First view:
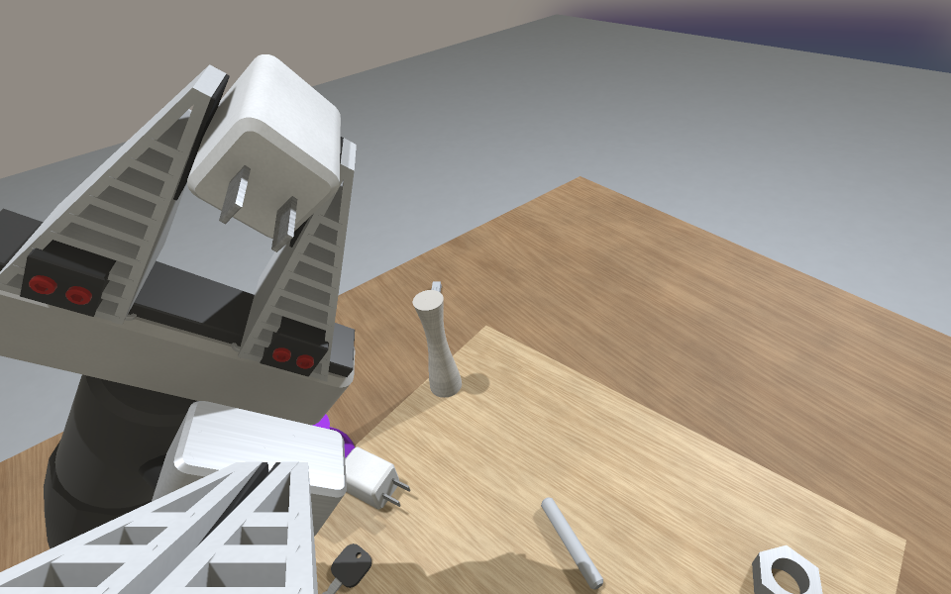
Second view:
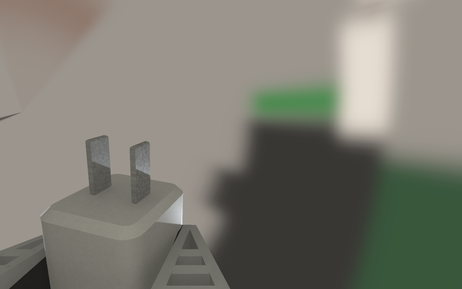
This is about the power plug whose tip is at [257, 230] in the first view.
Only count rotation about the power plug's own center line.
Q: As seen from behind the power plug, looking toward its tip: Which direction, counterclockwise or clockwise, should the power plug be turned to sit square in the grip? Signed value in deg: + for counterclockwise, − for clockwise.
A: -14

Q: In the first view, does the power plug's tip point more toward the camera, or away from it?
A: Toward
